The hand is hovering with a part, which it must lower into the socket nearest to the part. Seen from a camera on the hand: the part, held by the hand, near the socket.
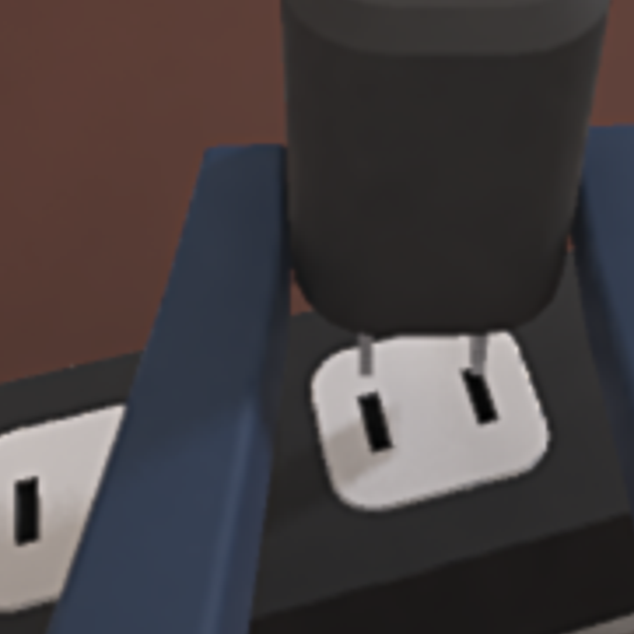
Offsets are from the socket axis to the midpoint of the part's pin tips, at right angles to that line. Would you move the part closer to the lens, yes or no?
Yes
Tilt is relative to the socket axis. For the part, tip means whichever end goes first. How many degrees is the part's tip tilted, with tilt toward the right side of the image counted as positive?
-2°
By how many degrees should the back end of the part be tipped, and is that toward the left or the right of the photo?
2°, toward the left.
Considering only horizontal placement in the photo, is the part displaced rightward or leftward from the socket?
It's displaced leftward.
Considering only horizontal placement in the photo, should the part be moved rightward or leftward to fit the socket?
It should be moved rightward.
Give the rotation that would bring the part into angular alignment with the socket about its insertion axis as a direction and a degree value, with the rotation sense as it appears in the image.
anticlockwise 13 deg
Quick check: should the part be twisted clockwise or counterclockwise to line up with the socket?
counterclockwise
